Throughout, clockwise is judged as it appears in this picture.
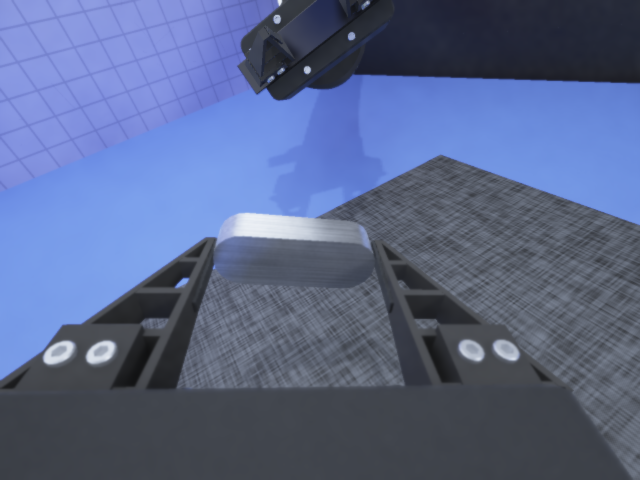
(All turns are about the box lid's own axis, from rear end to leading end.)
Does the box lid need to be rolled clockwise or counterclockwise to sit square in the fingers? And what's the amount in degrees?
5° counterclockwise
